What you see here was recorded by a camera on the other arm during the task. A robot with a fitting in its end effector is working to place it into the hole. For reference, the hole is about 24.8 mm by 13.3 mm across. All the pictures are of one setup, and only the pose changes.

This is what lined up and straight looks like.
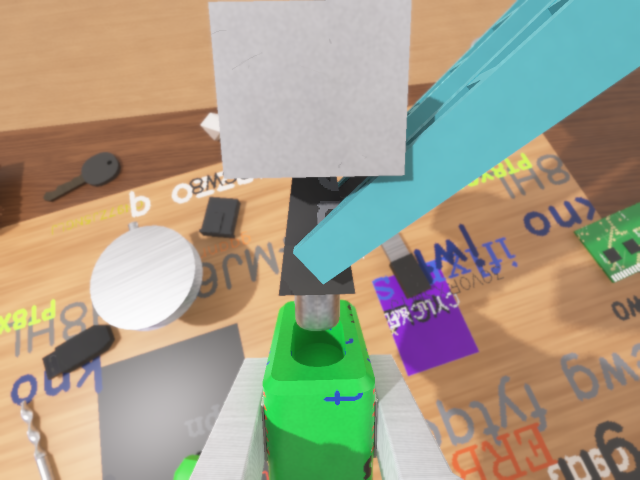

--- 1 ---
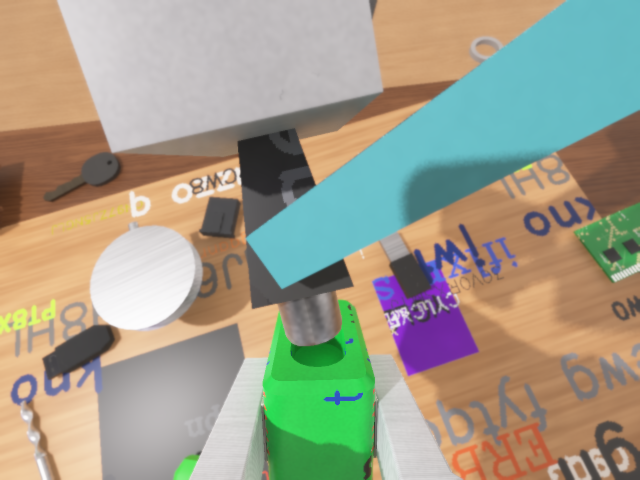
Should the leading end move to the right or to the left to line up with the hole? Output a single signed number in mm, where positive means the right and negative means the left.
+0.8

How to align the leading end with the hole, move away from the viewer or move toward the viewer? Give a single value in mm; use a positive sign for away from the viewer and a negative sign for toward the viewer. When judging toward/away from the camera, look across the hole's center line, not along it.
+16.9

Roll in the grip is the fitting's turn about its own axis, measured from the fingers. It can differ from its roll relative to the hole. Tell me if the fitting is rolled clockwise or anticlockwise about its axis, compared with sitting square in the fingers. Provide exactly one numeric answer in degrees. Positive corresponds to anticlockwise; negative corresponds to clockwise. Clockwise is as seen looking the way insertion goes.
+7

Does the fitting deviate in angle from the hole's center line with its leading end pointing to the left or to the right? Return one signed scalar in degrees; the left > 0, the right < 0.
-11

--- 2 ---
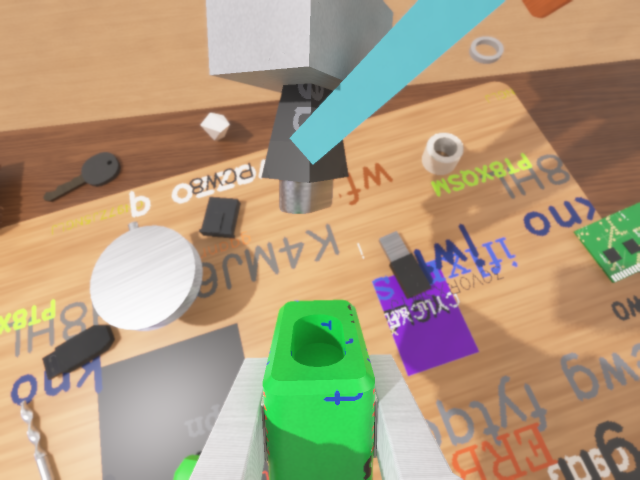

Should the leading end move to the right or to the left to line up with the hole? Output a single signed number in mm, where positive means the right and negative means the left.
+2.1

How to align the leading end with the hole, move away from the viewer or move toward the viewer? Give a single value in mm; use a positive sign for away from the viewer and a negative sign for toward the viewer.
-25.6

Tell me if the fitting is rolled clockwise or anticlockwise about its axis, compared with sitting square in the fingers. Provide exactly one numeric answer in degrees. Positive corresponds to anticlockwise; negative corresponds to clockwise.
-31

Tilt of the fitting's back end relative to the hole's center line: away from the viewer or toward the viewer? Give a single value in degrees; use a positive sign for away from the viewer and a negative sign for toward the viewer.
-2

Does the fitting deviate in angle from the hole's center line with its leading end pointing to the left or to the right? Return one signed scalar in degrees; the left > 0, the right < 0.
+3

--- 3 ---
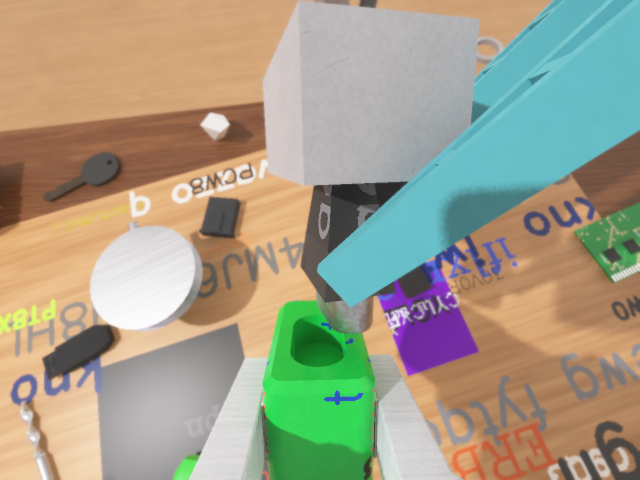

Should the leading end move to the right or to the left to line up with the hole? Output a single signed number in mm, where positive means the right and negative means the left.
-6.2

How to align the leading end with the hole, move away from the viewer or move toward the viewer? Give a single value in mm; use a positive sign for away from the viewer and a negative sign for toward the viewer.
-0.3

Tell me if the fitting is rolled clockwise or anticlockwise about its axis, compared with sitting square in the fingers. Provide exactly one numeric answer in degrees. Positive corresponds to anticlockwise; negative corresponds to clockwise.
+19

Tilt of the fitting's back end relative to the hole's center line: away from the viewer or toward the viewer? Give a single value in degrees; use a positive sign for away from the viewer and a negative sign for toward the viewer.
0

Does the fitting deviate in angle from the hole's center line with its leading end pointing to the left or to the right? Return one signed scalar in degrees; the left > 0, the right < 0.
0

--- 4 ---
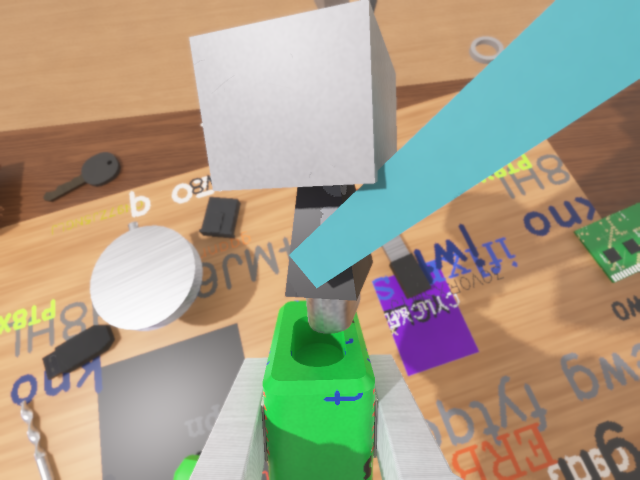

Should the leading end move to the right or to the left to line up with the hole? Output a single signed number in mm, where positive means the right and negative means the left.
-4.7

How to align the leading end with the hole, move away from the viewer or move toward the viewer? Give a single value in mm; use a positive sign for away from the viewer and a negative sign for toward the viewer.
-0.8

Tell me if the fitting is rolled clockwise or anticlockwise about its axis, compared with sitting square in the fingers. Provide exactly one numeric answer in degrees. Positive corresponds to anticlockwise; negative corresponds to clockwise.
0

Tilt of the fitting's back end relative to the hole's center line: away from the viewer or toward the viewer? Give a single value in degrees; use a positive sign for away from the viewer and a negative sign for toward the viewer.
0

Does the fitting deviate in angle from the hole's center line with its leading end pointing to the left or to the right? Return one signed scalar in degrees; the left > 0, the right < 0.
-3

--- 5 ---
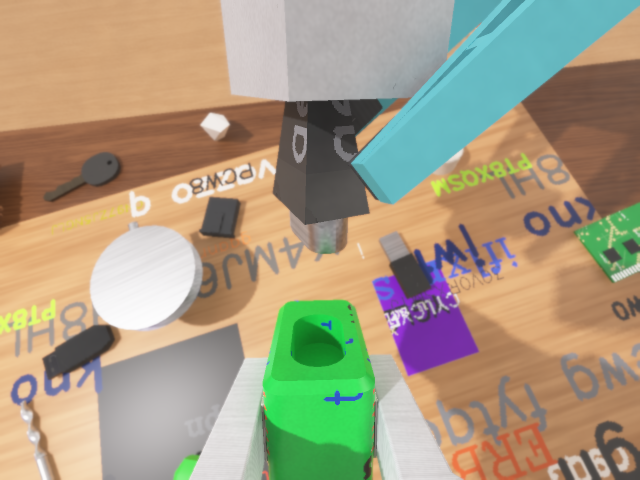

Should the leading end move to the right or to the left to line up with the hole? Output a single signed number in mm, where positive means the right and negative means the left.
-0.4

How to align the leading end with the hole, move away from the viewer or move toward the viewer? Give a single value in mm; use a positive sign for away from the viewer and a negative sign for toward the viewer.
-8.5

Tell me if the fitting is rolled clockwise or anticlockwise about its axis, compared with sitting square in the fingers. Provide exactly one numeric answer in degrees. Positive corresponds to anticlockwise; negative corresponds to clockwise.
+2

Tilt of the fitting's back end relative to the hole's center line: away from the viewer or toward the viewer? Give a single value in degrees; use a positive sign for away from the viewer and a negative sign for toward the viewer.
-11

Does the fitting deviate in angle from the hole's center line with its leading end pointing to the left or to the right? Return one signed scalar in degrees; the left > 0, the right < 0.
0

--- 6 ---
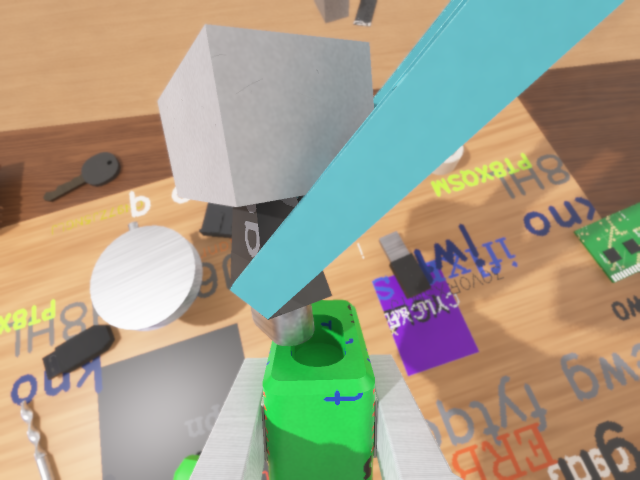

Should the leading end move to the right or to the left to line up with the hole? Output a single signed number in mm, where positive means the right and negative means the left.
+8.8

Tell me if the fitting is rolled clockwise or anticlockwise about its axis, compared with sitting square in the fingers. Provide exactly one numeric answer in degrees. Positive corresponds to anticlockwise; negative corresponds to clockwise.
+32

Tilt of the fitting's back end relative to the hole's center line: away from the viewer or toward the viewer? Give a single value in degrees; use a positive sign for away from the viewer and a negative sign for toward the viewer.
+1

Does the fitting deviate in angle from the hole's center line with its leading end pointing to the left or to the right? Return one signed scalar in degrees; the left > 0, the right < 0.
-5

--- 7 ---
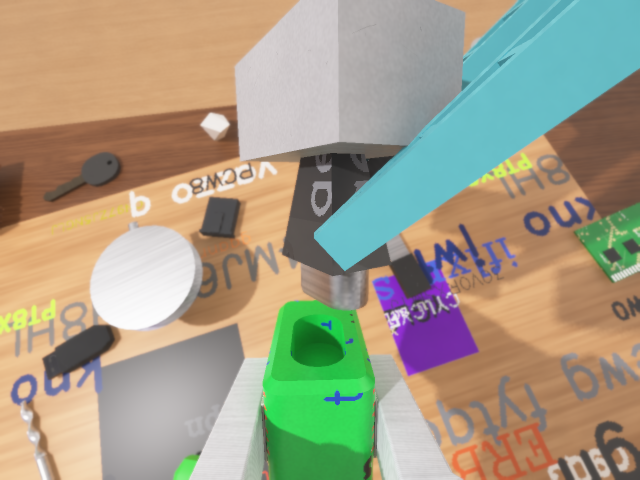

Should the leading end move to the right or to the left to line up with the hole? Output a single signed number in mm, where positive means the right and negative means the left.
-3.9

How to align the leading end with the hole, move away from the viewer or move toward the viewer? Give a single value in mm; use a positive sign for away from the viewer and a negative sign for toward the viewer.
-1.0

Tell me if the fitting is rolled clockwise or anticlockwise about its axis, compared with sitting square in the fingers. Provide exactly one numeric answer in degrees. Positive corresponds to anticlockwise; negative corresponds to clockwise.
+30

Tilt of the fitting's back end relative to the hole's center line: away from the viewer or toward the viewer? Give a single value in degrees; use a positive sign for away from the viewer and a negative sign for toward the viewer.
+4

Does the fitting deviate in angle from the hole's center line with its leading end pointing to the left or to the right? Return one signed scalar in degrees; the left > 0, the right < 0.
0
